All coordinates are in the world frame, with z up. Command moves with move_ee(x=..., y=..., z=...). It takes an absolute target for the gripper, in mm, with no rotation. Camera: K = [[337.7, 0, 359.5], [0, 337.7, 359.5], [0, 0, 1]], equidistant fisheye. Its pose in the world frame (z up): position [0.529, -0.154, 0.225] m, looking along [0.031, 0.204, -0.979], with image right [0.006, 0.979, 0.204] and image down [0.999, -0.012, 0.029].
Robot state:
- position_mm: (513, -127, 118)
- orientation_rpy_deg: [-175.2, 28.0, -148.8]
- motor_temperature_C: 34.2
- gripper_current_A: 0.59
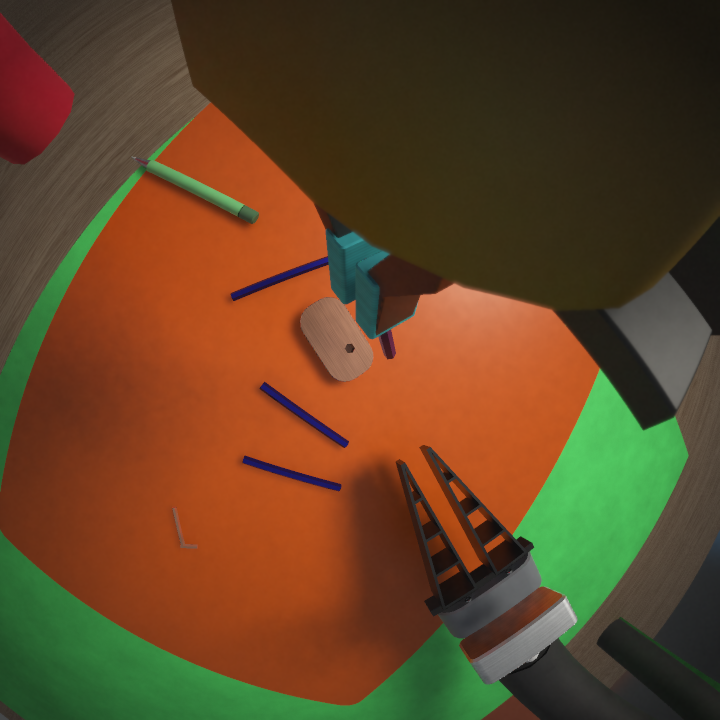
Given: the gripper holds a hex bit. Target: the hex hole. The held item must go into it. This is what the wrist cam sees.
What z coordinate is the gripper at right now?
118
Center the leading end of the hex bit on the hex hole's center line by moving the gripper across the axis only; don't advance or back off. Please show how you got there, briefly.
Now at (513, -127, 118)
Move by (-3, -9, 0)
x: 513 - 3 = 510
y: -127 - 9 = -136
z: 118 + 0 = 118
Answer: move_ee(x=510, y=-136, z=118)
